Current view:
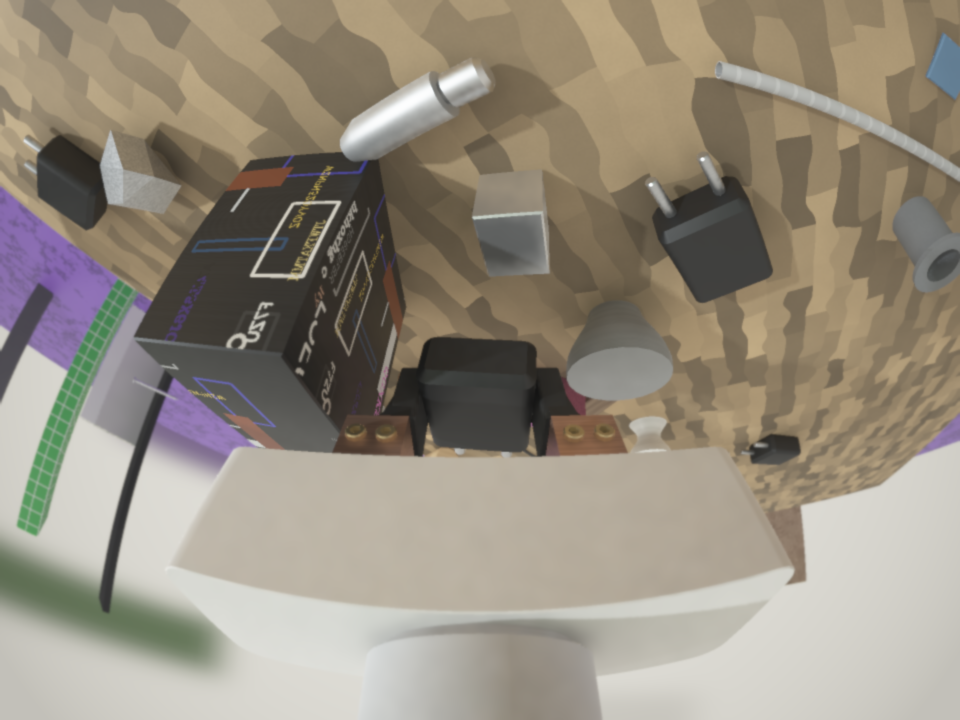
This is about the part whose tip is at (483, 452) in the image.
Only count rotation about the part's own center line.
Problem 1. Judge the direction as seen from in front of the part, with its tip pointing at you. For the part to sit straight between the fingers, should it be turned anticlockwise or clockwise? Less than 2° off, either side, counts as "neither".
Clockwise
